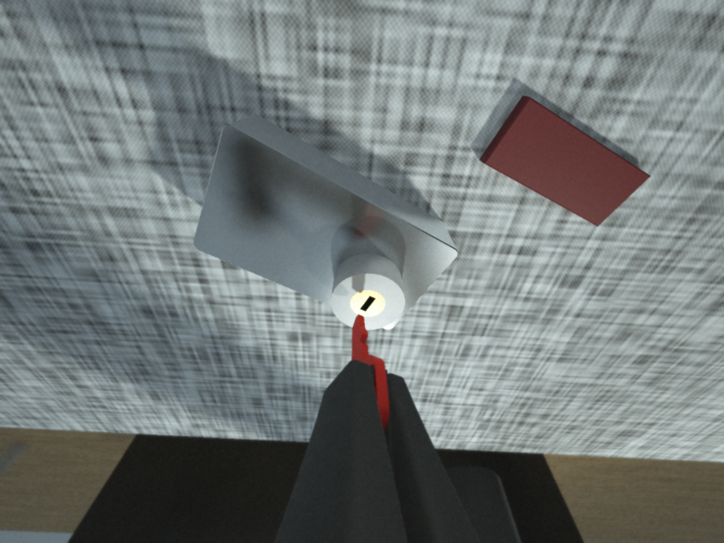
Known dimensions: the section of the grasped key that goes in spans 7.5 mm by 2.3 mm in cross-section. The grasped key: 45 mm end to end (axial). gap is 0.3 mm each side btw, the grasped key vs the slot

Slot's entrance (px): x=367, y=303
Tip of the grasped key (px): x=359, y=316
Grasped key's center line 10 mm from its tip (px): x=359, y=337
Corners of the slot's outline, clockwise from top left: x=369, y=295, x=376, y=298, x=365, y=311, x=359, y=309
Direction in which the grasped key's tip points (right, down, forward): [-0.02, -0.57, 0.82]
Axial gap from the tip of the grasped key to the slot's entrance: 6.4 mm
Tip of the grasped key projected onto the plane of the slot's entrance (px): x=360, y=305
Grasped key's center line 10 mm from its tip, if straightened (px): x=359, y=337
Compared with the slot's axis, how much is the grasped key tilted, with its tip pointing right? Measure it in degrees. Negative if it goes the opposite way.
-2
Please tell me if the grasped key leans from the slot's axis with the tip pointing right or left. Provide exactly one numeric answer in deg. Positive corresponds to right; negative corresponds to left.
-2
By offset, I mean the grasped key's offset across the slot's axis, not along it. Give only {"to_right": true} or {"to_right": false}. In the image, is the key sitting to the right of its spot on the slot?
{"to_right": false}
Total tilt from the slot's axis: 2 deg
